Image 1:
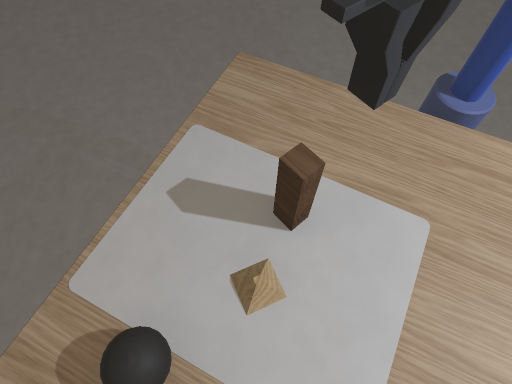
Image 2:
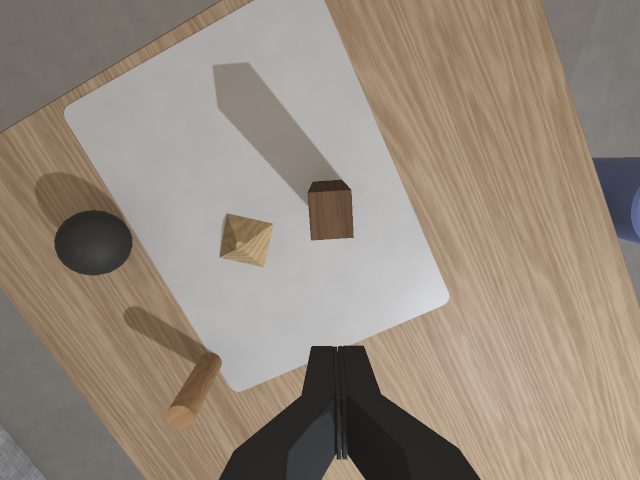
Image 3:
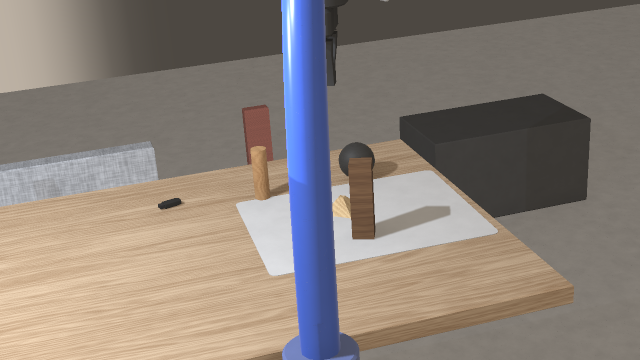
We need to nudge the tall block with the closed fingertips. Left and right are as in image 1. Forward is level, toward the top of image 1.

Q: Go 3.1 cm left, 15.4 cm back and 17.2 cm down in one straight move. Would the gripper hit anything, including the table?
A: No
